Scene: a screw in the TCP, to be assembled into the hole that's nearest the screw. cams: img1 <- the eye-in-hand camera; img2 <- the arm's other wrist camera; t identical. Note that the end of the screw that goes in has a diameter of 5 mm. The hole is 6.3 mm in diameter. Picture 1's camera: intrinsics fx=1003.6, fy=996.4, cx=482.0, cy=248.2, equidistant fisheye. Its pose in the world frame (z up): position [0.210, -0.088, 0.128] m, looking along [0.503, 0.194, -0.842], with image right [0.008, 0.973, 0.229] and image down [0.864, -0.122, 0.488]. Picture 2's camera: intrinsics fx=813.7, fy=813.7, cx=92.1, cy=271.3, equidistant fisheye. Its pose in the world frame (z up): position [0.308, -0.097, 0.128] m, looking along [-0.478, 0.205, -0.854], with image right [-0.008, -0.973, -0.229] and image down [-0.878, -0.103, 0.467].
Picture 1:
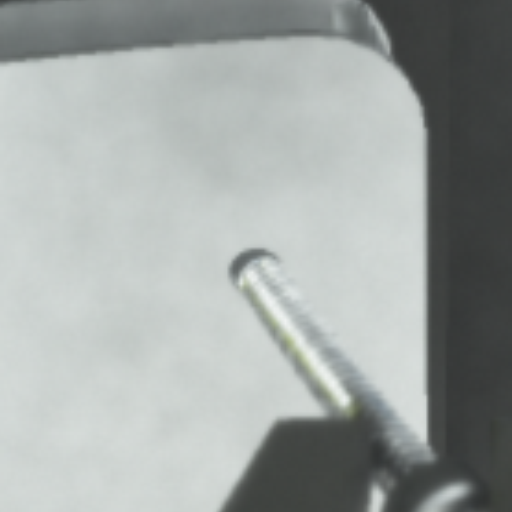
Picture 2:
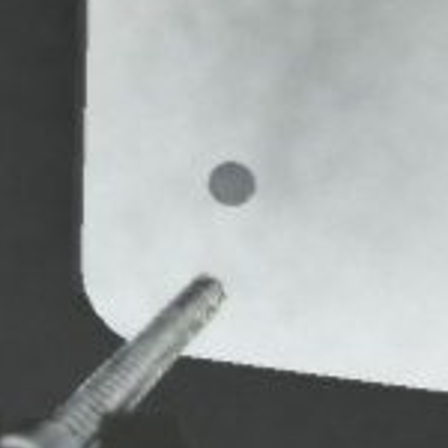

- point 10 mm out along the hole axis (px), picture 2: (225, 215)
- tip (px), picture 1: (261, 278)
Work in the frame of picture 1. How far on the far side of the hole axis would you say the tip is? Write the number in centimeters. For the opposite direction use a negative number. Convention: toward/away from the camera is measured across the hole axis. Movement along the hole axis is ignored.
-0.79
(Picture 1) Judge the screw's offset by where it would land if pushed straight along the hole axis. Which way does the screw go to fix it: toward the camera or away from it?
Away from the camera, 7.9 mm.
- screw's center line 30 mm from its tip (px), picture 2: (74, 430)
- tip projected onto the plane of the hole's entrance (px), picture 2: (221, 238)
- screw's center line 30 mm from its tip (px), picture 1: (402, 466)
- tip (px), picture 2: (209, 291)
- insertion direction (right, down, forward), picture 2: [0.23, -0.47, 0.85]
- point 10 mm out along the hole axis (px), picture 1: (259, 321)
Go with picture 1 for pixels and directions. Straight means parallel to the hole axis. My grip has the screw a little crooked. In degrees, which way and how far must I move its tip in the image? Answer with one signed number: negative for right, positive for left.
-18°
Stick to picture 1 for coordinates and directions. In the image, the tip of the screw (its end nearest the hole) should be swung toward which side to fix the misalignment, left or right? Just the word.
right
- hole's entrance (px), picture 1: (256, 272)
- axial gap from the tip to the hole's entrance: 1.45 cm
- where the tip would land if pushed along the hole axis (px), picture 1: (255, 210)
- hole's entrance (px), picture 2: (231, 184)
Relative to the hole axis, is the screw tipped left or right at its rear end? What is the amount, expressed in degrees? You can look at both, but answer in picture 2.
left, 18°
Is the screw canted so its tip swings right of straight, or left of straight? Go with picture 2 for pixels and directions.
Right
